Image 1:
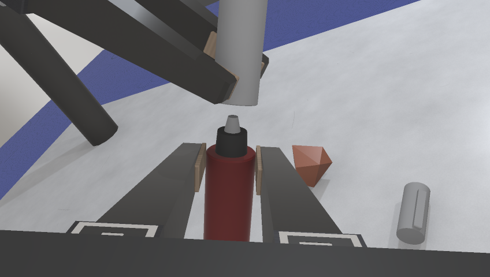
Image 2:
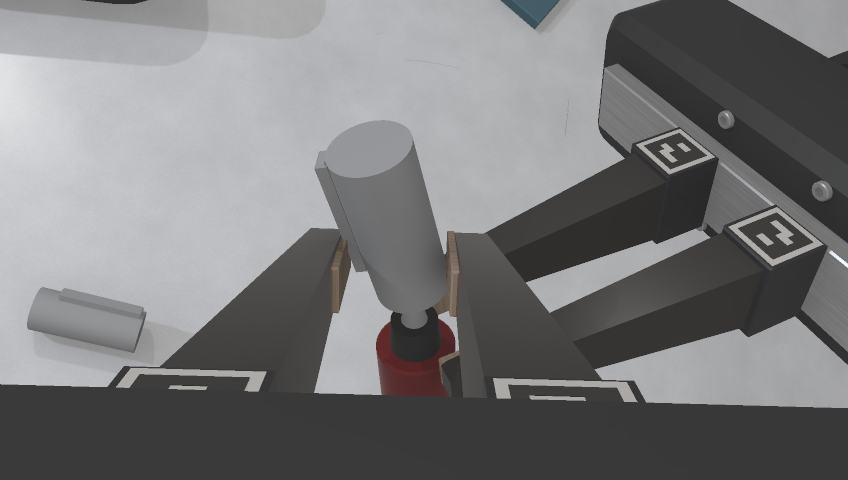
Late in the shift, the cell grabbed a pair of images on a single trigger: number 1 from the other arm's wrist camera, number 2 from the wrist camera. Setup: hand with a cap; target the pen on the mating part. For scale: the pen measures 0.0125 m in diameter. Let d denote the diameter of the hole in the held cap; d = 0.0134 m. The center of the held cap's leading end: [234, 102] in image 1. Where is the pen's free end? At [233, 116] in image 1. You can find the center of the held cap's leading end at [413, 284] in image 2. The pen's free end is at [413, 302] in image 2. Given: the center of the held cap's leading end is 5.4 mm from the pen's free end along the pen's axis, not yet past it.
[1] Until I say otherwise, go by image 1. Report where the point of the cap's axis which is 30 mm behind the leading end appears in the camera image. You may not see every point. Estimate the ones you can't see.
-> [241, 18]

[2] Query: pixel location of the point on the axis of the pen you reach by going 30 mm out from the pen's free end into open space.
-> [237, 34]

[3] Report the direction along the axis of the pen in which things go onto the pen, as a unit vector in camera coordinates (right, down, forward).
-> [-0.06, 0.93, 0.36]

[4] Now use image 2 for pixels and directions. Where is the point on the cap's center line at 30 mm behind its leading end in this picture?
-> [380, 185]

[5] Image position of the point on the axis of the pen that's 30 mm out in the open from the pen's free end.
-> [407, 201]

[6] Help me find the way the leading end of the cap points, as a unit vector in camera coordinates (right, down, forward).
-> [0.20, 0.69, 0.69]

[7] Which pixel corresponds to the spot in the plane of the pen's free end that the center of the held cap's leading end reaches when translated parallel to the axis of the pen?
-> [414, 300]

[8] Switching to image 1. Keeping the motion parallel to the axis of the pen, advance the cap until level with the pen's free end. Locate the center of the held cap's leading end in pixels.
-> [233, 116]

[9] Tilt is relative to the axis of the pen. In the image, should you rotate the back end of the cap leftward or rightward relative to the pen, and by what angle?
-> Leftward, 1.9°

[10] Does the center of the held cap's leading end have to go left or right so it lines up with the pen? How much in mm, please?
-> Left, 0.3 mm

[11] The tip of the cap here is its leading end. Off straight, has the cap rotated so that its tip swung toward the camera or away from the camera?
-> Toward the camera

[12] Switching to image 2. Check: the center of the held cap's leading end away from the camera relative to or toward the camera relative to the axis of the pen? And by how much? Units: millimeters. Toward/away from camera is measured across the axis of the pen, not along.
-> Away, 0.4 mm

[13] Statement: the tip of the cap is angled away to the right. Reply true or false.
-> true

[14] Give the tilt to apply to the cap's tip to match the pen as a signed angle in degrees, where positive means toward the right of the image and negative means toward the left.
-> -10.1°

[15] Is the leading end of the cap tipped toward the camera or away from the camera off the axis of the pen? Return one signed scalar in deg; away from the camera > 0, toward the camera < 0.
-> 1.9

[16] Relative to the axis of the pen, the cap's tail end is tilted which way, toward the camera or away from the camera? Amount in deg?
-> Toward, 1.9°
